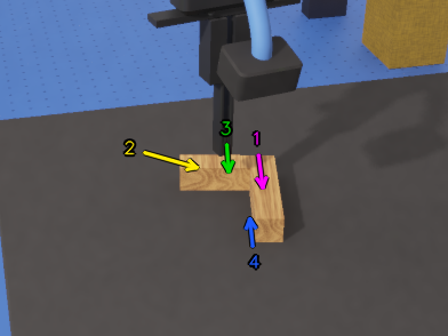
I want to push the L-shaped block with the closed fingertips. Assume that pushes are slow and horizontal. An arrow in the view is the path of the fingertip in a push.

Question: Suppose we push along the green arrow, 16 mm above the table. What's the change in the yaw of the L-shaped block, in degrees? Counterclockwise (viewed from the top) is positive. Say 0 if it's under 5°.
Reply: 11
